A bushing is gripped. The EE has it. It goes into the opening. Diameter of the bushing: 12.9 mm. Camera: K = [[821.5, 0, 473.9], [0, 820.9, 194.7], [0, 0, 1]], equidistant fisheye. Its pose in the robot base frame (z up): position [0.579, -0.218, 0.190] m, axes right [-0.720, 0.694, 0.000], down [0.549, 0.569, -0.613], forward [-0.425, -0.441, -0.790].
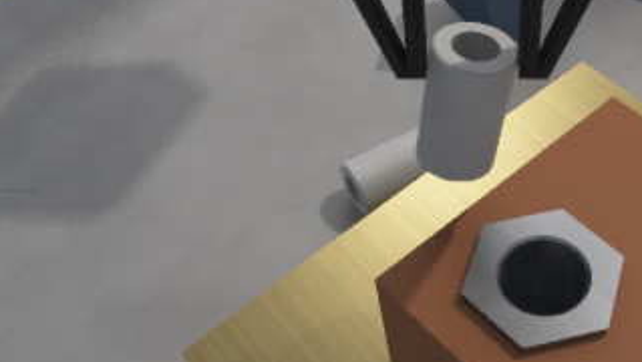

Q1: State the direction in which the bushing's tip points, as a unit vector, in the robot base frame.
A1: [0.18, -0.03, -0.98]
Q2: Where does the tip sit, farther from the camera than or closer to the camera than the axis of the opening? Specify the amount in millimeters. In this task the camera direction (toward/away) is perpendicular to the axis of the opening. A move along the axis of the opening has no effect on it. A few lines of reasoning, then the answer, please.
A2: Tip at (455, 153), opening at (544, 274)
Gap along the axis ≈ 6.4 mm
Pushed straight in, it lands at (456, 178)
Its miss has a component of 92.6 px farther from the camera
Scale that way ≈ 5.08 px/mm
Offset = 92.6 / 5.08 = 18.2 mm
Final answer: 18.2 mm farther
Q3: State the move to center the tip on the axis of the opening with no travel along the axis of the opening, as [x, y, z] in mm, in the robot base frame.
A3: [3.3, 23.2, 0.0]
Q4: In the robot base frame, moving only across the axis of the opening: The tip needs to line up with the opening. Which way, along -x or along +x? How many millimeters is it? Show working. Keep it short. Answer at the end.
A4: Move right ≈ 14.6 mm, along [-0.68, 0.73, 0.00]
Move farther from the camera ≈ -18.2 mm, along [-0.73, -0.68, 0.00]
x: 14.6 × -0.68 + -18.2 × -0.73 = 3.4 mm
Final answer: 3.4 mm +x
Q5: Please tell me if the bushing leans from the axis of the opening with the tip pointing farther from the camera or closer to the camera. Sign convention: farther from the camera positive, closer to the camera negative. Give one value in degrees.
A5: -6
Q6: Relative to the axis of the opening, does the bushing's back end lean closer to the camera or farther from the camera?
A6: Farther
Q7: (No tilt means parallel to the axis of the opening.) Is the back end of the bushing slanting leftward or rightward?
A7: It slants rightward.
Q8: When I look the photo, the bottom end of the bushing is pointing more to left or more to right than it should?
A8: left
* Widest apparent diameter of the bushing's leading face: 80 px
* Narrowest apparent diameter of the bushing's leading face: 54 px
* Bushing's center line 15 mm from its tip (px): (469, 81)
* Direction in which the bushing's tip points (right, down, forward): [-0.15, 0.68, 0.71]
